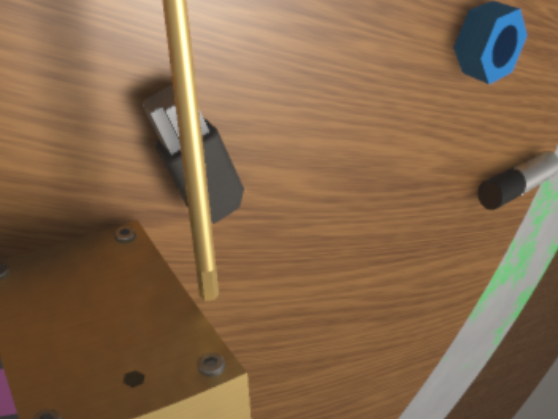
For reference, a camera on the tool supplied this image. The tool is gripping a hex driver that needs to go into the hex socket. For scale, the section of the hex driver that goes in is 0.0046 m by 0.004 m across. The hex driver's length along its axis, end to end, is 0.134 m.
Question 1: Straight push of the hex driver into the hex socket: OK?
Not yet. Swing the hex driver's back end 5° to the near side, pivoting on its tip. Roll it 22° counterclockwise, as seen from its back end. Shift the hex driver 19.8 mm left and 20.3 mm to the near side. Then push it straight in.
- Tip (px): (209, 295)
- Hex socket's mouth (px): (133, 378)
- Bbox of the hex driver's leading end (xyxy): [200, 290, 218, 301]
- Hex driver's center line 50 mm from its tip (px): (188, 118)
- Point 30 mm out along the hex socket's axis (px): (109, 293)
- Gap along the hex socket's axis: 1.4 mm
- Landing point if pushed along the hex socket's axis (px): (209, 299)
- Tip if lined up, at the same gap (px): (132, 375)
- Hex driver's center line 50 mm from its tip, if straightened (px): (187, 129)
